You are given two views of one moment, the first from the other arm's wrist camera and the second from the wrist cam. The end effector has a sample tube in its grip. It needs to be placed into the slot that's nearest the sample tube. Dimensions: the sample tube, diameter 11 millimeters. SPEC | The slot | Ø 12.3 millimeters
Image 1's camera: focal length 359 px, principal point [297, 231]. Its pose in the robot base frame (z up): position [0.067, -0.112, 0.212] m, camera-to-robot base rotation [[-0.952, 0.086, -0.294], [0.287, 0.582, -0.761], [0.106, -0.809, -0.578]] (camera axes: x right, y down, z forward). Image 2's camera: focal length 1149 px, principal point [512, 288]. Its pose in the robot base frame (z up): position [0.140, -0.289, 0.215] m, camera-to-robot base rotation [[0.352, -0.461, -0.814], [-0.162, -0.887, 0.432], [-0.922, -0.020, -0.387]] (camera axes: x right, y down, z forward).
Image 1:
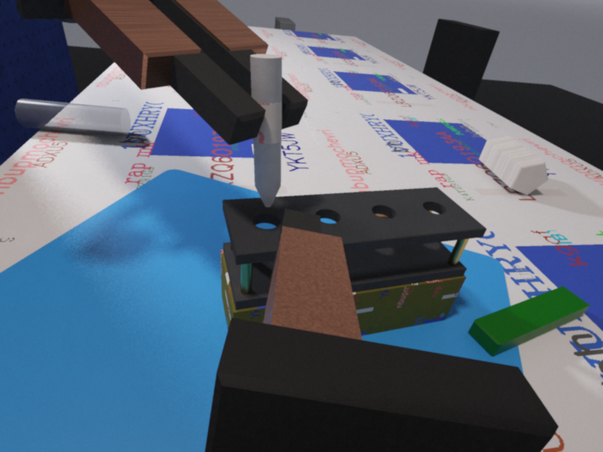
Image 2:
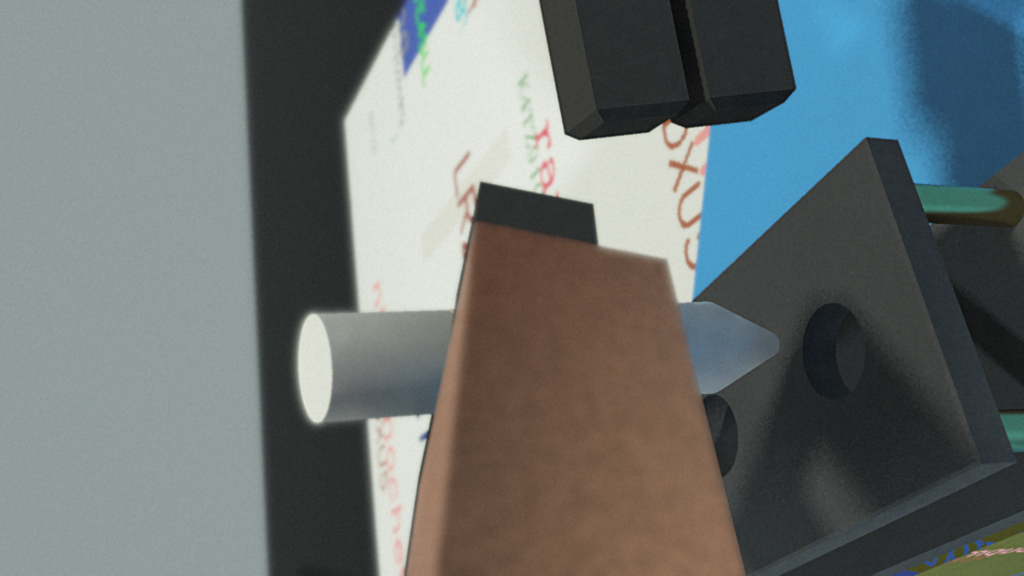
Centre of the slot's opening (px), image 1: [266, 220]
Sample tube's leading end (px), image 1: [268, 205]
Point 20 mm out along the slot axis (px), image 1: [268, 181]
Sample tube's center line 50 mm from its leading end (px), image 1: [266, 82]
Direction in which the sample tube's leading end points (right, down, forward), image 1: [-0.03, 0.84, 0.54]
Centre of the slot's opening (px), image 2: [832, 351]
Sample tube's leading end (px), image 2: [772, 344]
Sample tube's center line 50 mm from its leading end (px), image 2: [393, 364]
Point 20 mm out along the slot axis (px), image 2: [695, 351]
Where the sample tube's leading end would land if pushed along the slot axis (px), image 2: [829, 344]
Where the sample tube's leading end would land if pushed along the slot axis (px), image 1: [266, 222]
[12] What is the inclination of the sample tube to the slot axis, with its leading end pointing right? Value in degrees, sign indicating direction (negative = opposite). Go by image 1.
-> 4
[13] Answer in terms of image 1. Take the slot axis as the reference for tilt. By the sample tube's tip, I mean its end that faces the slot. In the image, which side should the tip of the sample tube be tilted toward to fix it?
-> Left
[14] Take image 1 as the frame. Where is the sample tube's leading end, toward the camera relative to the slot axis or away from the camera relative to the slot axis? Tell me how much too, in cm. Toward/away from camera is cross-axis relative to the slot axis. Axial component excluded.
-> Toward, 0.1 cm
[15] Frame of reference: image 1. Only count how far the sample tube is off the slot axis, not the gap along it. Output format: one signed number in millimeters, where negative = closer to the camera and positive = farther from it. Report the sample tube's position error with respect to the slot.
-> -1
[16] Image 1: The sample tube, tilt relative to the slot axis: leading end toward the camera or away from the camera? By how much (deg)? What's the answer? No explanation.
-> Toward, 3 degrees
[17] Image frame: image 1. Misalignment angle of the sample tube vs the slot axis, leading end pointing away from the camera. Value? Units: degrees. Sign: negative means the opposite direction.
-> -3
